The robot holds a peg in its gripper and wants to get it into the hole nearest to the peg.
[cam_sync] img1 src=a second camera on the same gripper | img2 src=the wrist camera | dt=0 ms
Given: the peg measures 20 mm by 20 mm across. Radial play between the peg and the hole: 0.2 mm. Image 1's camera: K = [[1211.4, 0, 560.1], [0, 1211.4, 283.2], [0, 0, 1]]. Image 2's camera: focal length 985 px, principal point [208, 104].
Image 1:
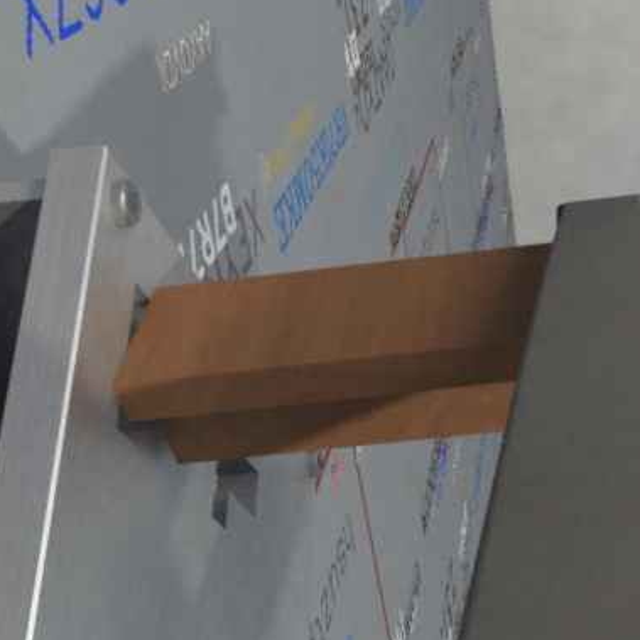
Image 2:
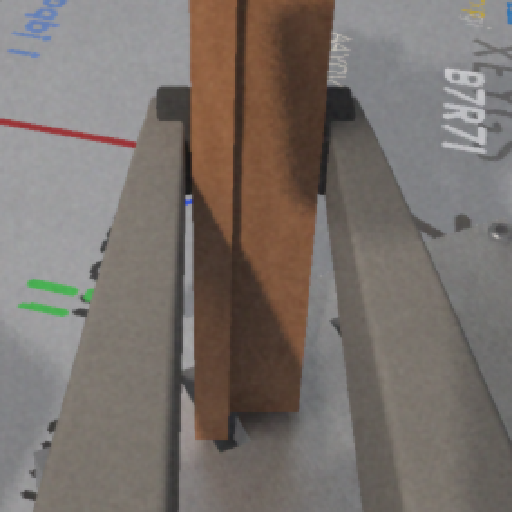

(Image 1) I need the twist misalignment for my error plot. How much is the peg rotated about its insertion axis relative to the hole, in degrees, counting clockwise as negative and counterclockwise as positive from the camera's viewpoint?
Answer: -25°
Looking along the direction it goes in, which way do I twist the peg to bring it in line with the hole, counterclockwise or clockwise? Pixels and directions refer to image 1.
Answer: Twist it 25° counterclockwise.
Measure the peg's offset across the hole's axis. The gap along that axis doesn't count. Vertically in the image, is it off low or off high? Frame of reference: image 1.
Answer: Low
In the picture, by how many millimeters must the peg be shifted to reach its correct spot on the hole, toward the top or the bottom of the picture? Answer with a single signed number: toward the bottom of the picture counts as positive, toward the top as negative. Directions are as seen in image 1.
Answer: -0.9 mm
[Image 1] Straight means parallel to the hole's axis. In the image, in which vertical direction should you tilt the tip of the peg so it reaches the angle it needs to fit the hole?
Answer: Up
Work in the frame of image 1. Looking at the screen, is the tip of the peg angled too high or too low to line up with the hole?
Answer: Too low
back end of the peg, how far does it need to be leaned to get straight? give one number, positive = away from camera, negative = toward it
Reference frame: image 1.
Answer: +2°
